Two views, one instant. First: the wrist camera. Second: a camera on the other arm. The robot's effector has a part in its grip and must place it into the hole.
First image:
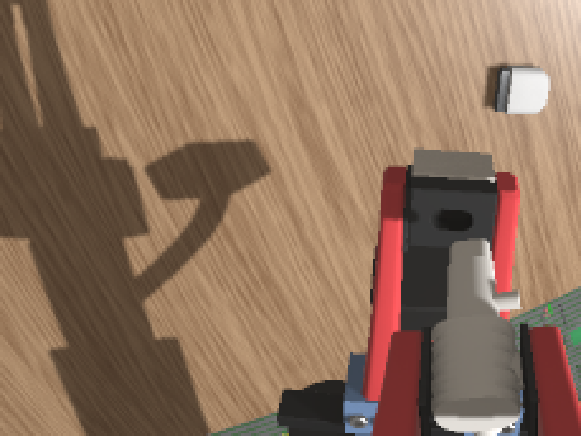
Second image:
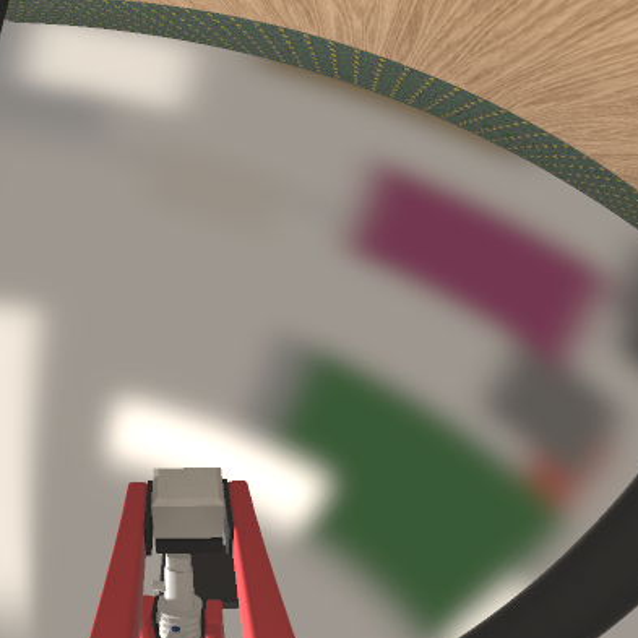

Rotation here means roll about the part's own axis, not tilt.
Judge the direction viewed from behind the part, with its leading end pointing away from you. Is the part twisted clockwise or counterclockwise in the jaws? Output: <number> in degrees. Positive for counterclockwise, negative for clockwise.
6.9
